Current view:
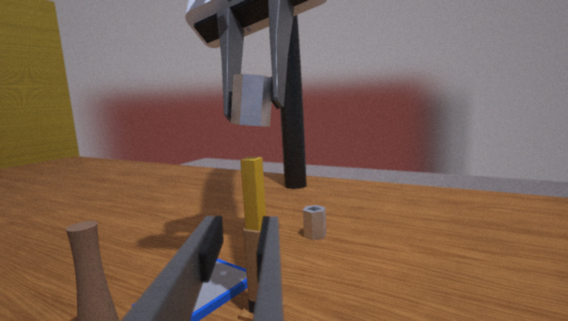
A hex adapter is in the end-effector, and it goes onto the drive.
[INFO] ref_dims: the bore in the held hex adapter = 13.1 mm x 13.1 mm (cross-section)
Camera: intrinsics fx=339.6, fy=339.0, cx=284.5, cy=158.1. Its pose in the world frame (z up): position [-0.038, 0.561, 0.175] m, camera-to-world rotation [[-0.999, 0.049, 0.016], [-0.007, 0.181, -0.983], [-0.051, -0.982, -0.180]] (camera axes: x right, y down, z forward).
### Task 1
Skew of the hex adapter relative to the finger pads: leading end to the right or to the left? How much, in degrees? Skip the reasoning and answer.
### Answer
21° left

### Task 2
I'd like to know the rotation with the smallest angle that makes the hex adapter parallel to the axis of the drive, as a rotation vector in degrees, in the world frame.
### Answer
[-3, 7, 0]

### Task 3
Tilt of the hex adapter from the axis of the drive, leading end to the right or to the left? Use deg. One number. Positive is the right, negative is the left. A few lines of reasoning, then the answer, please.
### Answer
Leading end at (250, 125)
30 mm back along its center line: (253, 84)
If it were straight, that would be at (247, 84)
The difference has a component of 5.5 px to the right
At about 1.37 px/mm, that's 5.5 / 1.37 = 4.0 mm
Its back end leans asin(4.0 / 30) = 8° that way, so its leading end points to the left
=> -8

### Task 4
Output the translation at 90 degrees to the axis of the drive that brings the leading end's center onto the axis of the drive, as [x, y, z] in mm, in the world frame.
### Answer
[0.8, 1.6, 0.0]

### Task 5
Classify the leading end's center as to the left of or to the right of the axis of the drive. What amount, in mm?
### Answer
0.9 mm right

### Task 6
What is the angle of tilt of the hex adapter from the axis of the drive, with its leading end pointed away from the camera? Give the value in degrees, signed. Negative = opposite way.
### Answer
-2

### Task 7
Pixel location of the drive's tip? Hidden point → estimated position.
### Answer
(251, 158)

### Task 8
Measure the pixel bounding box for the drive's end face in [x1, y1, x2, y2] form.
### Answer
[239, 156, 262, 160]

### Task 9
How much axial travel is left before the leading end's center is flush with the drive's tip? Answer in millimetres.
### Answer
25.2 mm

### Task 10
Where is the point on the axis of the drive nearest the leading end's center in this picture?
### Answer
(249, 125)

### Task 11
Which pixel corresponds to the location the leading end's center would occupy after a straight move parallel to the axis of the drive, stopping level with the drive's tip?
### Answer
(252, 158)

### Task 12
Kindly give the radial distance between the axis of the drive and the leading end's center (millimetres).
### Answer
1.7
